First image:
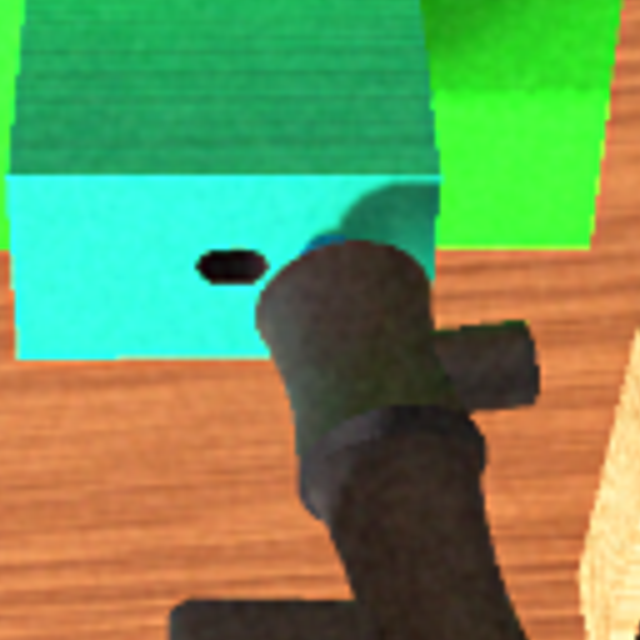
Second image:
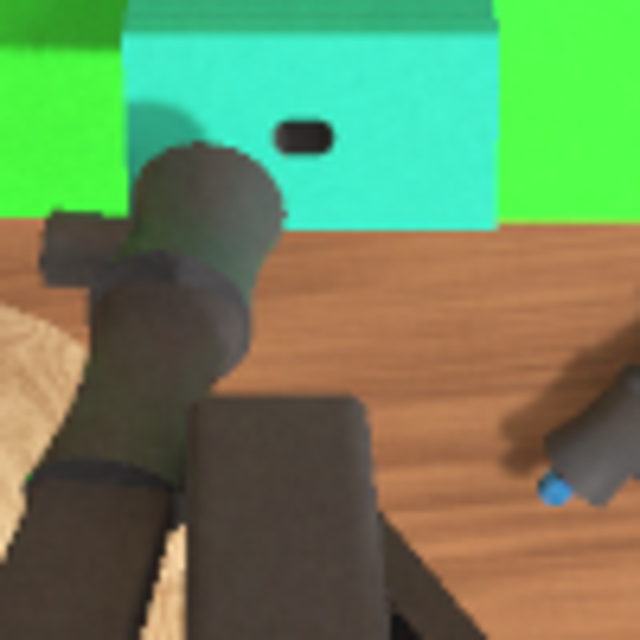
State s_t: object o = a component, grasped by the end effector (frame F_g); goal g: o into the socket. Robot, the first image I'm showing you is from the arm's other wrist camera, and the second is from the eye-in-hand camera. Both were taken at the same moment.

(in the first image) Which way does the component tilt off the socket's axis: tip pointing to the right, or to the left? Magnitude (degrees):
9° left
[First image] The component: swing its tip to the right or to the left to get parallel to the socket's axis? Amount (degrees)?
9° right
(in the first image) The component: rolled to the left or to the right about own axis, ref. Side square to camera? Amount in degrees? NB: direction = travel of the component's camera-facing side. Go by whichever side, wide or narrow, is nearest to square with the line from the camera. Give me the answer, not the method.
14° right
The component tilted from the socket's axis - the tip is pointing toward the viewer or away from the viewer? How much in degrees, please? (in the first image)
0°
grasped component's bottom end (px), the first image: [325, 245]
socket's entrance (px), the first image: [232, 267]
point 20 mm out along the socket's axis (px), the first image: [237, 527]
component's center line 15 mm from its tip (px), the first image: [380, 429]
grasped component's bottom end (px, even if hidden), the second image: [223, 166]
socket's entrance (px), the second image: [303, 138]
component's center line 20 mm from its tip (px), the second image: [161, 340]
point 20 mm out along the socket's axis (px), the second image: [304, 306]
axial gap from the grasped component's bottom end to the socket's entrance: 0.4 mm
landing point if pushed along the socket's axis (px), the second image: [223, 164]
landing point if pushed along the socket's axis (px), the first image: [325, 241]
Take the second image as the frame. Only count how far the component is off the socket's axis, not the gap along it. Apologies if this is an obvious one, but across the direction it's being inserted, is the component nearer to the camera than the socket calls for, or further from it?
further
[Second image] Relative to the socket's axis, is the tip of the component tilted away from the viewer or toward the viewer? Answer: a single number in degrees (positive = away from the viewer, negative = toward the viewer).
-1
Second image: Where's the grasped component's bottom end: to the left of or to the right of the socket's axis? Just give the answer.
left
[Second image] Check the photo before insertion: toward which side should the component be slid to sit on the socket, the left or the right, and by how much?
The right, 5.4 mm
